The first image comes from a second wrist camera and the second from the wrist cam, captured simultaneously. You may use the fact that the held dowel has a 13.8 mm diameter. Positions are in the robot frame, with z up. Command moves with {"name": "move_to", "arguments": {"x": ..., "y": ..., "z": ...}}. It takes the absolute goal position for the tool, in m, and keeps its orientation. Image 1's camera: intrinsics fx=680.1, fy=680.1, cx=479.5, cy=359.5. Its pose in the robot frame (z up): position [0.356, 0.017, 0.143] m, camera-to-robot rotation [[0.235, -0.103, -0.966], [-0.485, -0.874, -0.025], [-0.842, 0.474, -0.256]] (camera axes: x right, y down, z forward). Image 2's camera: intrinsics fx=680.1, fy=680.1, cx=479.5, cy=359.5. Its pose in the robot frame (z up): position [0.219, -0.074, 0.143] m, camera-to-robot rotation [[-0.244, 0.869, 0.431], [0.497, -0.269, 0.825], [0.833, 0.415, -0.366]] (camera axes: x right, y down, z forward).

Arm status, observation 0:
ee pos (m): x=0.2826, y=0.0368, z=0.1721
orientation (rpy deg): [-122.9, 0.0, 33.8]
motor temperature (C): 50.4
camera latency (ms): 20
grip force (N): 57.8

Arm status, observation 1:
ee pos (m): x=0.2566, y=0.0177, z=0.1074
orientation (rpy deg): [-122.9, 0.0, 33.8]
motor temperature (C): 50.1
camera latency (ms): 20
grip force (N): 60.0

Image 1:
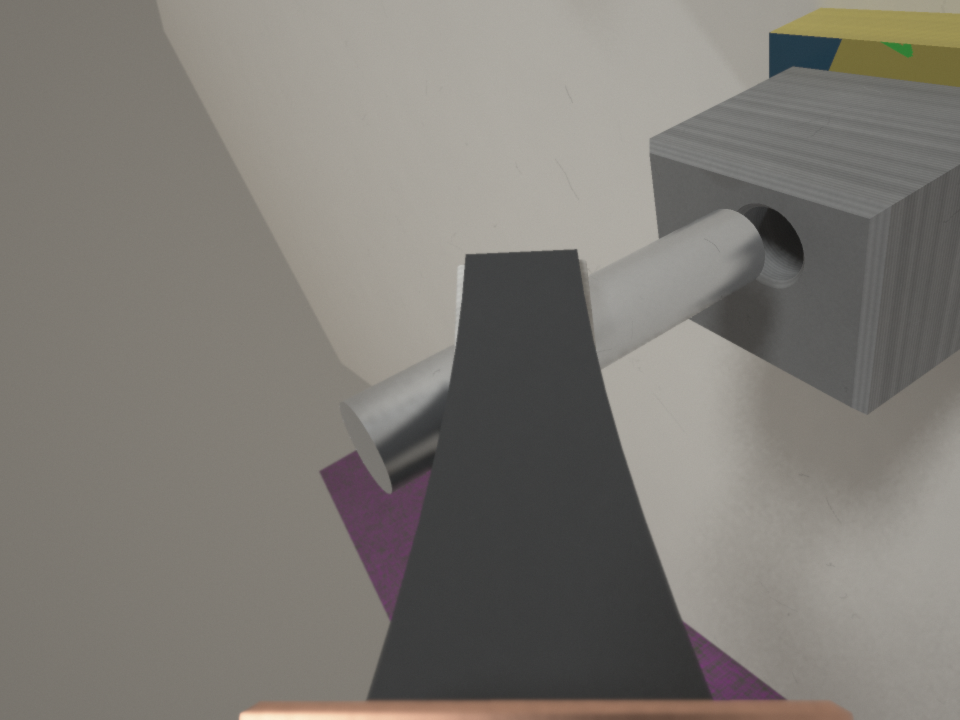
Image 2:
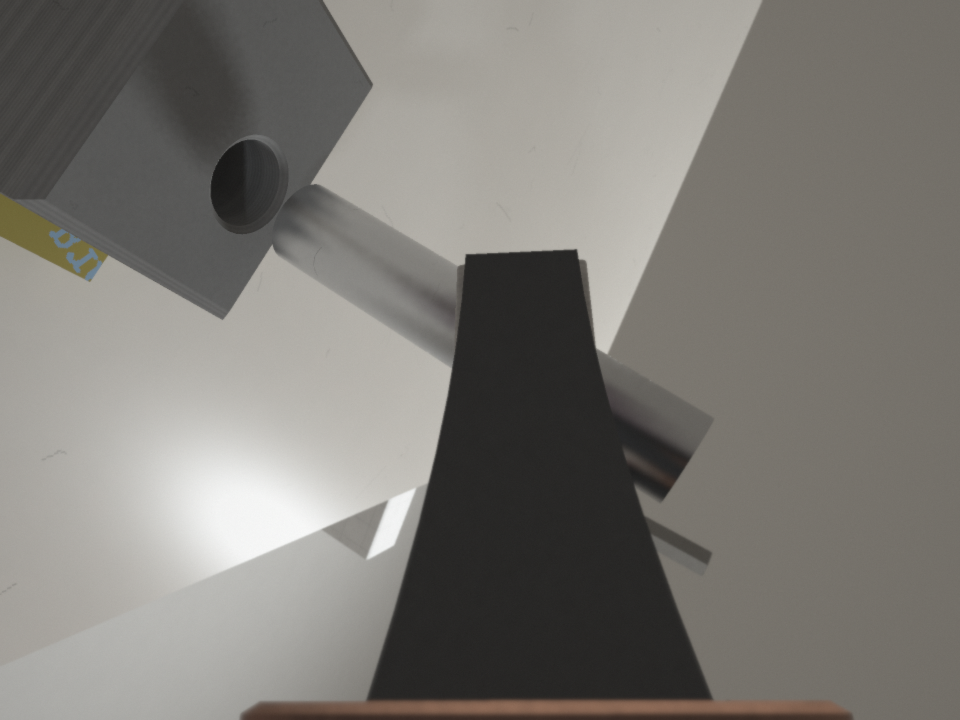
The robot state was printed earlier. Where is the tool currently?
x=0.2566, y=0.0177, z=0.1074

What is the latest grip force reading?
60.0 N

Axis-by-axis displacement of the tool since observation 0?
x=-0.0260, y=-0.0191, z=-0.0647

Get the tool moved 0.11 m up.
{"name": "move_to", "arguments": {"x": 0.2566, "y": 0.0177, "z": 0.2174}}

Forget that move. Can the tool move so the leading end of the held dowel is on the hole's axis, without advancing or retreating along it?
{"name": "move_to", "arguments": {"x": 0.2531, "y": 0.0144, "z": 0.1074}}
